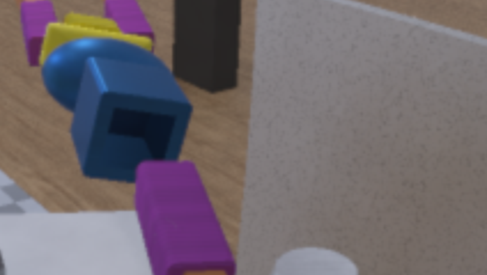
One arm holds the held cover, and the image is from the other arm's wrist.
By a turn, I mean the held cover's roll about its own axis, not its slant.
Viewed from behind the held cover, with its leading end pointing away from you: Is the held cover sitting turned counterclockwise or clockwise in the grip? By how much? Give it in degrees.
Counterclockwise, 12 degrees

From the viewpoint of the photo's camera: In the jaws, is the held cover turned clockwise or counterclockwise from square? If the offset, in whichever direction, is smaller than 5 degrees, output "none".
Clockwise

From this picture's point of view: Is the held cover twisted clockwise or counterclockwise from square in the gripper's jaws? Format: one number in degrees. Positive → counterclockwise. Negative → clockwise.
-12

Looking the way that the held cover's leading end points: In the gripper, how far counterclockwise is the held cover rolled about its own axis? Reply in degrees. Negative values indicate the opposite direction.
12
